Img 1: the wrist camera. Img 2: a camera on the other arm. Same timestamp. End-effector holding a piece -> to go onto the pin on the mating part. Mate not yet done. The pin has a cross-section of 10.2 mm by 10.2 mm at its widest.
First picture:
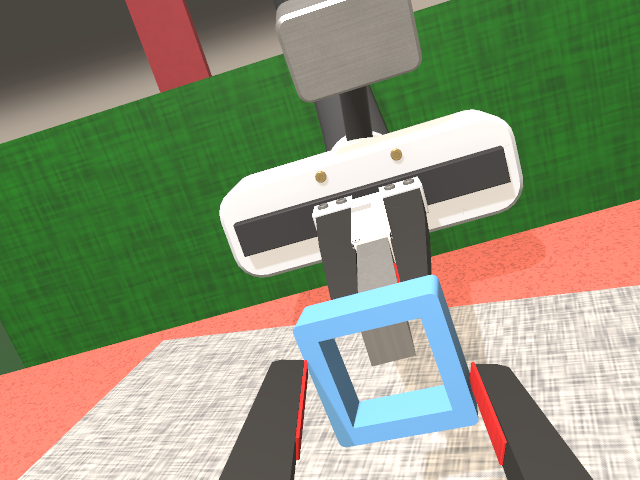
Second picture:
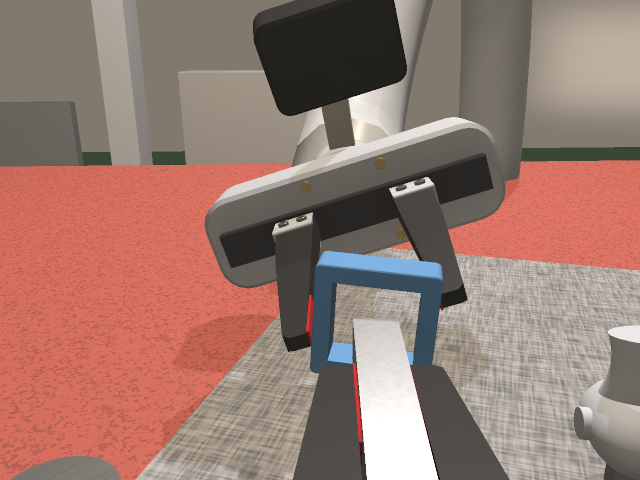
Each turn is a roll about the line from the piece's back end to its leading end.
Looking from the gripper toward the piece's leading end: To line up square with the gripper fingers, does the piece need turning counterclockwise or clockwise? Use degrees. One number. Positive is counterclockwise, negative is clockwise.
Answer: -21.1

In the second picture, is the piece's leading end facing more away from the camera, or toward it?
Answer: toward

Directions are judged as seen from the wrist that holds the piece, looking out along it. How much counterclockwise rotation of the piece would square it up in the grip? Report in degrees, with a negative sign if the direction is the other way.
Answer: -21.1
